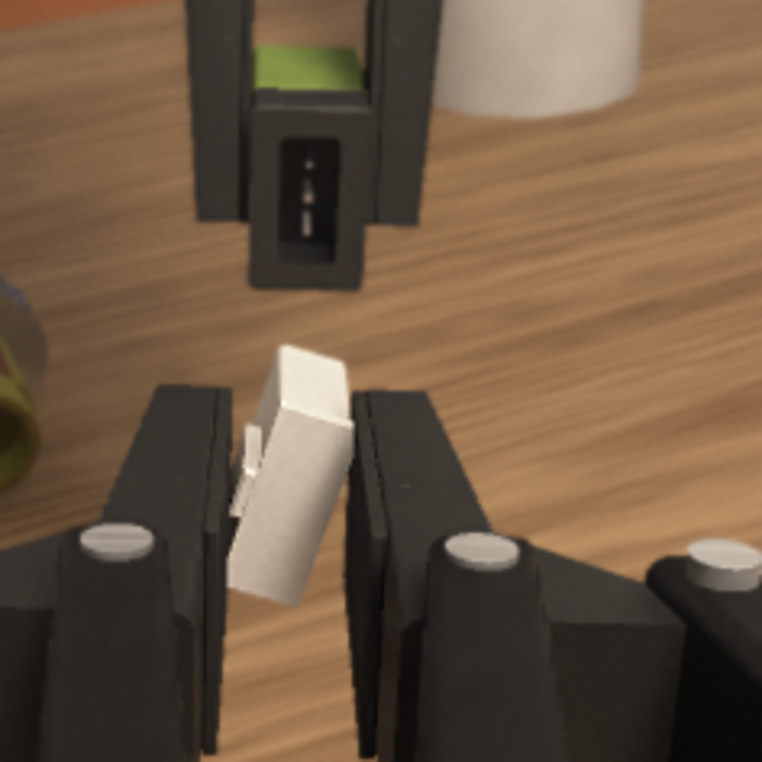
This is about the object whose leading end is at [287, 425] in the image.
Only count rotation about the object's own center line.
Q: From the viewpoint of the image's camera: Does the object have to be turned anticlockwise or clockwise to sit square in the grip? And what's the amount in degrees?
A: 17 deg anticlockwise
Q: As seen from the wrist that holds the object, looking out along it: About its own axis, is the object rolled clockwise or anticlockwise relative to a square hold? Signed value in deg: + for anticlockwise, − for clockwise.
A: -17
